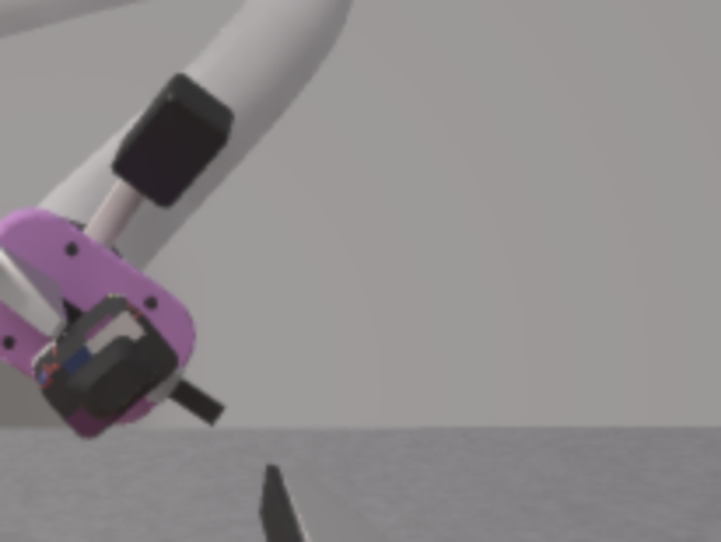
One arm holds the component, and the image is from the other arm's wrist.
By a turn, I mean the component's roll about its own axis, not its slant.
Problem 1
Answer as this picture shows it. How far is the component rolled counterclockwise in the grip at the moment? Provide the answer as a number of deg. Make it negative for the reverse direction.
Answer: -15

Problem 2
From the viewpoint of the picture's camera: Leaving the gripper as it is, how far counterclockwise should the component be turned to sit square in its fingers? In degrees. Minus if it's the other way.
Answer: +15

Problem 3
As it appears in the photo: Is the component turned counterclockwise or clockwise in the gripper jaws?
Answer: clockwise

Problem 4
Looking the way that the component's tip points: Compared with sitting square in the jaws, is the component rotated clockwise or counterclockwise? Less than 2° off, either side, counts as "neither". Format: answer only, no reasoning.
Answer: counterclockwise
